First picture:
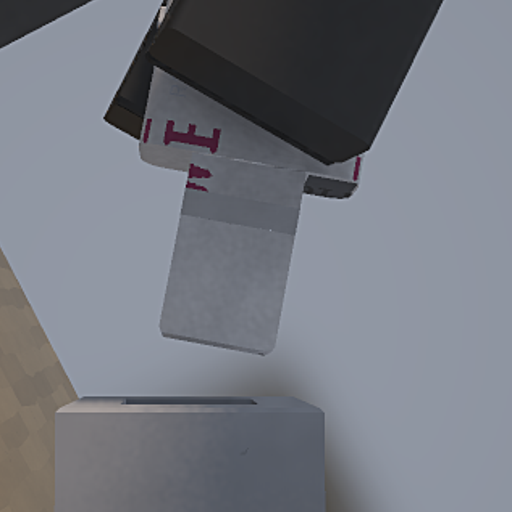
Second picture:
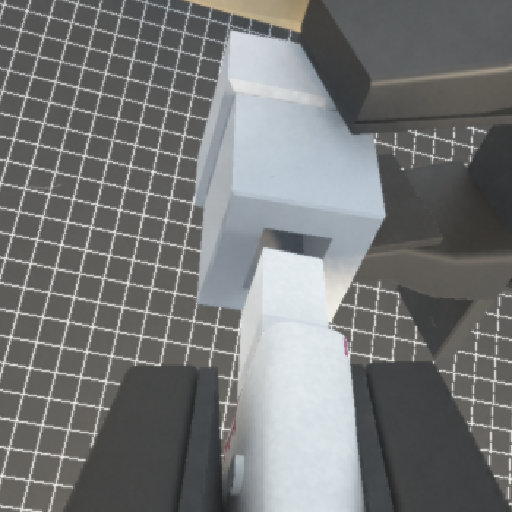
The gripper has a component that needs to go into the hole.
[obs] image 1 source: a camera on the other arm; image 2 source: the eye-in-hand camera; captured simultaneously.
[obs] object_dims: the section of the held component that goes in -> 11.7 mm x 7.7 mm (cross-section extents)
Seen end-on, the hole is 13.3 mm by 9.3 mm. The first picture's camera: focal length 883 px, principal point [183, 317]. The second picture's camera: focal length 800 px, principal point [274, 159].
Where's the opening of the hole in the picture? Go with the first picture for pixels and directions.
[189, 401]

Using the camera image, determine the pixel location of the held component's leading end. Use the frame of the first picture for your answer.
[214, 344]

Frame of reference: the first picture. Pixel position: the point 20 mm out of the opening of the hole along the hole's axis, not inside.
[188, 207]

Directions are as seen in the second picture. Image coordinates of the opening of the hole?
[285, 264]

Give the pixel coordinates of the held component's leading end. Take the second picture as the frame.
[280, 285]

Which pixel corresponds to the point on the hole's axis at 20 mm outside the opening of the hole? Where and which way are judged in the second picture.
[289, 396]

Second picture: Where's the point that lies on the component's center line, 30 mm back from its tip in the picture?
[284, 492]

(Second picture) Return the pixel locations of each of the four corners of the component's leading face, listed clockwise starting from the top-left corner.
[264, 247], [320, 258], [296, 321], [243, 311]

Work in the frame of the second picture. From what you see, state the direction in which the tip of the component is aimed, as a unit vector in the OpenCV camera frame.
[0.00, -0.54, 0.84]

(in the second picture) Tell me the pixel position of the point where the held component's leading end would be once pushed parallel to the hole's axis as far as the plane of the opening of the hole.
[280, 250]

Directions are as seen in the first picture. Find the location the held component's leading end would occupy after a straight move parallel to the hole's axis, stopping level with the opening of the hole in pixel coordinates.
[214, 400]

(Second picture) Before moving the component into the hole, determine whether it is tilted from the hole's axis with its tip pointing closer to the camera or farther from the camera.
farther

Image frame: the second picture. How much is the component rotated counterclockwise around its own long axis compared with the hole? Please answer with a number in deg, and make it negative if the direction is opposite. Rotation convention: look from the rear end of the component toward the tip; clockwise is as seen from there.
-1

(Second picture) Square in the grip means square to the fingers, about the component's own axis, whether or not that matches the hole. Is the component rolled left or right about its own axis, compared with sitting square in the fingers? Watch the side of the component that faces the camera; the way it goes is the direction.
right

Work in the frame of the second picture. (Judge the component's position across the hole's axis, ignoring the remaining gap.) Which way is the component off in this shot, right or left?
It's off to the left.

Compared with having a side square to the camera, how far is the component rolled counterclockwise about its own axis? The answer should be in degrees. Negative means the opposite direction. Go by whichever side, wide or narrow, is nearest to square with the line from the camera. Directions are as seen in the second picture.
-16

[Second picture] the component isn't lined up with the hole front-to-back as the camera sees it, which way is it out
forward, toward the camera

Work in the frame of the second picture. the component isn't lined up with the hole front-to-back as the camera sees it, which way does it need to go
back, away from the camera

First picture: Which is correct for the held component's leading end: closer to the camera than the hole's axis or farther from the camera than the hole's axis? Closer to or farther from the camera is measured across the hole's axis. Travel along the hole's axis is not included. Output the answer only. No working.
farther

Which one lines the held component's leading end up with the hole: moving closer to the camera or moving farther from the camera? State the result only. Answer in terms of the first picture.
closer

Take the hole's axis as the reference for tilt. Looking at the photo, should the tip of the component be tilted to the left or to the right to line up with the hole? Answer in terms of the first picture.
To the right.

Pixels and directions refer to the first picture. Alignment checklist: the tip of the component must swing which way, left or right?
right
